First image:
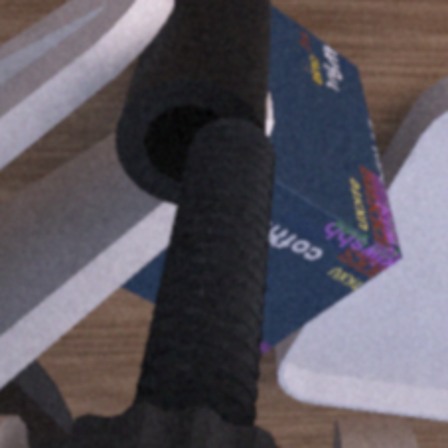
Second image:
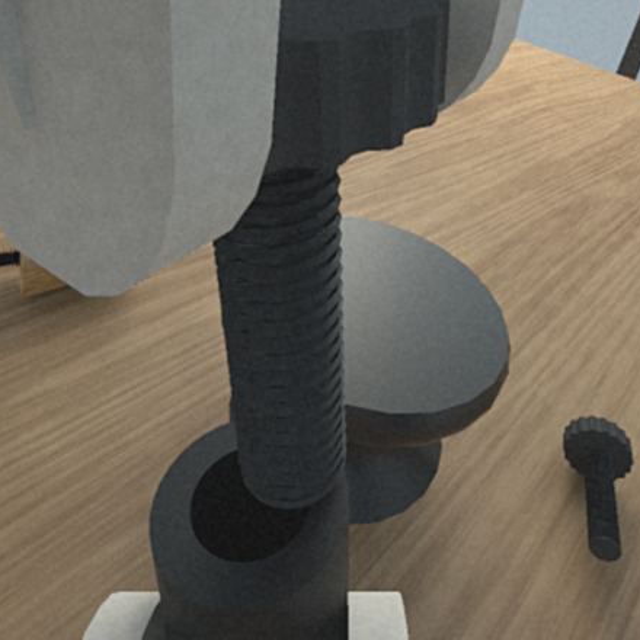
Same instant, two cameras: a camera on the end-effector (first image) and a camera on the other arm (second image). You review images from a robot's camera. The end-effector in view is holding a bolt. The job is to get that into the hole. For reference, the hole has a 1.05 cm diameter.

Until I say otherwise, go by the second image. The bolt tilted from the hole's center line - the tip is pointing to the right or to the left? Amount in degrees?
1.2° right
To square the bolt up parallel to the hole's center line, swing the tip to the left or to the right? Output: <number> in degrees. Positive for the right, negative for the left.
-1.2
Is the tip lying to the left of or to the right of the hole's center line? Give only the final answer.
Right
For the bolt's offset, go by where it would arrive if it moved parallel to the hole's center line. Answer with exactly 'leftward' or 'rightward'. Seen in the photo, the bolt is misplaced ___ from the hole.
rightward
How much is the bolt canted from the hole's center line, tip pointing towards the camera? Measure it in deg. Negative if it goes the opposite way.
-1.7
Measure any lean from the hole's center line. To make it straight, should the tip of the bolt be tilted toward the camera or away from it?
The tip should be tilted 1.7° toward the camera.
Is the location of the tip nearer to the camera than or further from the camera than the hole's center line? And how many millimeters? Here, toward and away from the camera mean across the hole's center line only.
3 mm further
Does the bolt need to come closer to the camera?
Yes.
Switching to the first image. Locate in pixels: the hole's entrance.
(190, 144)
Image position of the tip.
(232, 152)
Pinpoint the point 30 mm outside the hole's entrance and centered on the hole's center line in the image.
(141, 423)
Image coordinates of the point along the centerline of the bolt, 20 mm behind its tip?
(208, 315)
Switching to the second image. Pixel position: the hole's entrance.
(251, 498)
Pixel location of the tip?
(293, 459)
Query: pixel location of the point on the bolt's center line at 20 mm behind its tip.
(281, 285)
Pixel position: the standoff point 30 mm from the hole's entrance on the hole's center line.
(227, 194)
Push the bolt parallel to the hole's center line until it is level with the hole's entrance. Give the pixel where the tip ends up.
(293, 461)
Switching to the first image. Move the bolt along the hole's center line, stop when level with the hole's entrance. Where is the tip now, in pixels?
(233, 150)
